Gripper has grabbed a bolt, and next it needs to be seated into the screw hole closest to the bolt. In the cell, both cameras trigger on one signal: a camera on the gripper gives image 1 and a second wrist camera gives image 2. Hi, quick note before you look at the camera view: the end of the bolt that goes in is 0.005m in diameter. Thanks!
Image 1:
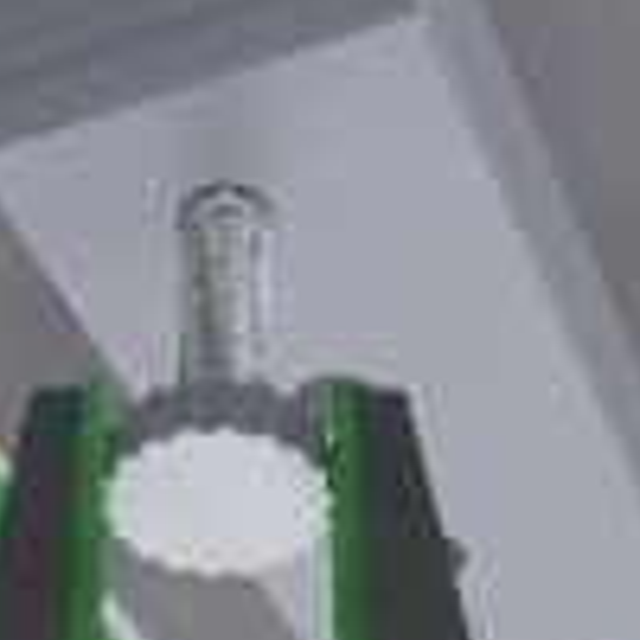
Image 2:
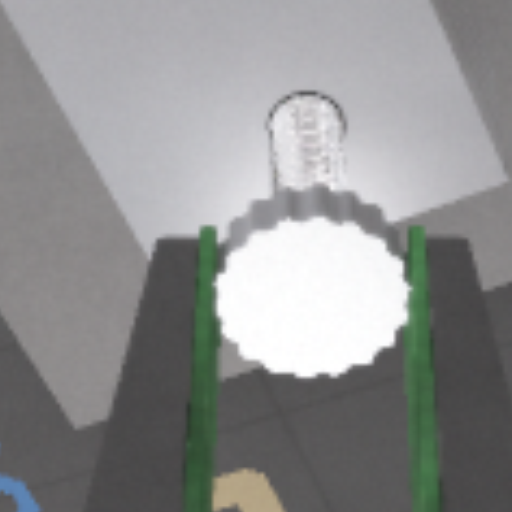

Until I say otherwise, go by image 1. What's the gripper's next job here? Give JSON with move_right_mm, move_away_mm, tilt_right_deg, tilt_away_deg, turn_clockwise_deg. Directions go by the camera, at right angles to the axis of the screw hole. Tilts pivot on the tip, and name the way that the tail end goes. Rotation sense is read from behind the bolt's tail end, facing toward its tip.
{"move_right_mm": 0.0, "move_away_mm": -0.2, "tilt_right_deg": 1, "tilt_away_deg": 0, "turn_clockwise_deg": 0}
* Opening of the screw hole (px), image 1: (225, 218)
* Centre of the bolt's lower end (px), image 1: (225, 223)
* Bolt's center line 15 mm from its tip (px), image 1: (220, 426)
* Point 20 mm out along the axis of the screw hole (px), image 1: (226, 494)
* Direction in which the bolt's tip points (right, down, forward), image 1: [0.02, -0.80, 0.61]
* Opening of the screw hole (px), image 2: (306, 125)
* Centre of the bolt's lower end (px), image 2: (306, 124)
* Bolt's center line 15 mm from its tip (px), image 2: (310, 249)
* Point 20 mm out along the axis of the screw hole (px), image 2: (306, 297)
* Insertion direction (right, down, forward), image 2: [0.00, -0.62, 0.78]
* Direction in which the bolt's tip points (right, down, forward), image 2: [-0.02, -0.62, 0.78]
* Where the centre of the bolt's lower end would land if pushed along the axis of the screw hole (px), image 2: (306, 123)
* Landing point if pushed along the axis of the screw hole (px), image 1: (225, 221)
